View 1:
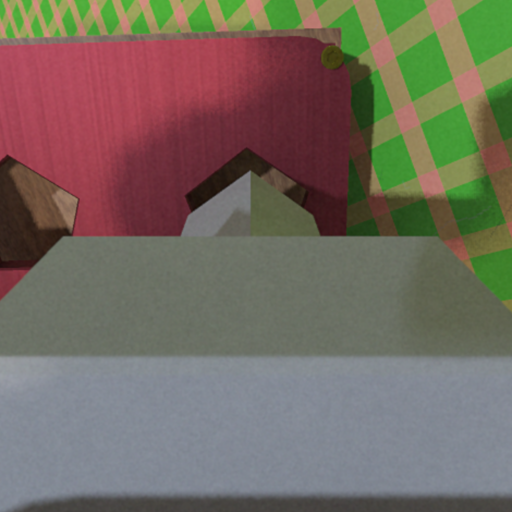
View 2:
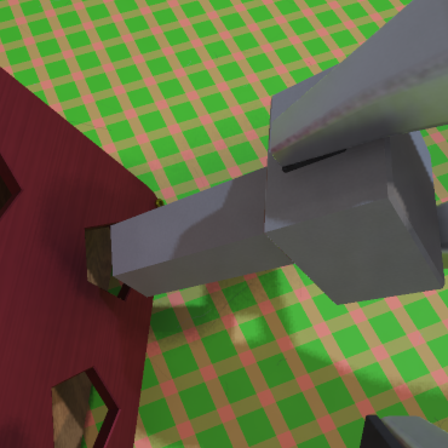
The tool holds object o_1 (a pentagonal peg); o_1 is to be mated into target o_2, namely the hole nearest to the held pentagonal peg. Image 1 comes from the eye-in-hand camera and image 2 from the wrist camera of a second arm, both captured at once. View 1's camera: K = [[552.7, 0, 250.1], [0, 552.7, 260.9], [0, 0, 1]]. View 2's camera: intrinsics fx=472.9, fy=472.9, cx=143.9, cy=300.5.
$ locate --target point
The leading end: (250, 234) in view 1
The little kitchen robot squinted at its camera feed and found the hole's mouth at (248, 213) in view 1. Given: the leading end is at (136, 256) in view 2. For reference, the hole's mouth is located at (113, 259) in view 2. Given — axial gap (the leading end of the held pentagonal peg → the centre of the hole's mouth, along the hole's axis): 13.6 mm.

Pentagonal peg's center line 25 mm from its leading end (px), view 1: (250, 269)
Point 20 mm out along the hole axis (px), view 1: (248, 235)
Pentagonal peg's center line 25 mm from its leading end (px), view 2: (183, 242)
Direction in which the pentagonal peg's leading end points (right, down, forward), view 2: [-0.74, 0.16, 0.65]
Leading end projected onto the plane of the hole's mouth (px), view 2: (113, 263)
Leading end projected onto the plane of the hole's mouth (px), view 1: (250, 219)
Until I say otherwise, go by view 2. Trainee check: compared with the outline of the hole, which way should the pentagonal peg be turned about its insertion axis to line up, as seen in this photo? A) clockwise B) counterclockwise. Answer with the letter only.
B
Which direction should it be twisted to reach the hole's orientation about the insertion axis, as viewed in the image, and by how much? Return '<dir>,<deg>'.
counterclockwise,2
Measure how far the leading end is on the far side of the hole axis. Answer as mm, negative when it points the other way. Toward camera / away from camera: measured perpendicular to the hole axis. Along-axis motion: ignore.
-0.8
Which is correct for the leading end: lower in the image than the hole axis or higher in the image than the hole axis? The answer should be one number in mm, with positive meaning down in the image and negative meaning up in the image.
1.8
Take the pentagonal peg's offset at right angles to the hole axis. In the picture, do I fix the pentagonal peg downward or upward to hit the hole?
Fix it upward in the picture.
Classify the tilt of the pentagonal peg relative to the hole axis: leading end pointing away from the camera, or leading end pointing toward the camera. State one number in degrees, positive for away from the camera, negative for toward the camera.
0
